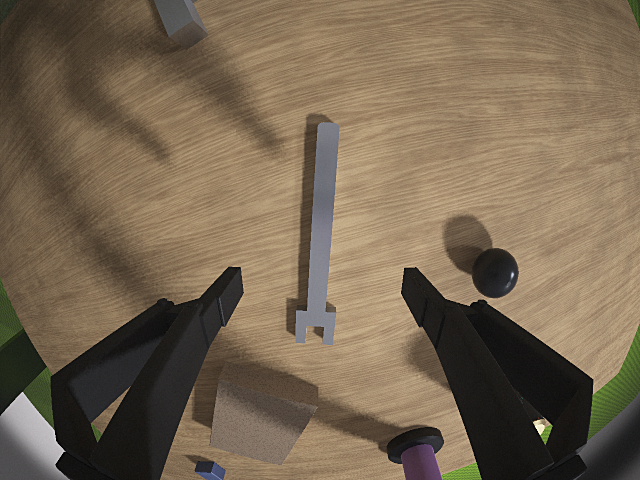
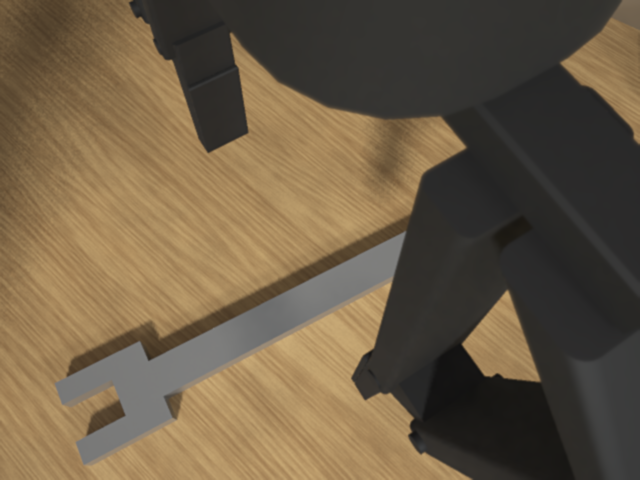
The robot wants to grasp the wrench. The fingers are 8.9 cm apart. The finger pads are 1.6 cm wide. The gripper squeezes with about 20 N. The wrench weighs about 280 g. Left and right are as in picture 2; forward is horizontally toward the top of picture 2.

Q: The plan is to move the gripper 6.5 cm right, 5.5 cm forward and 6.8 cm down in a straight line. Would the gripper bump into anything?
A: No
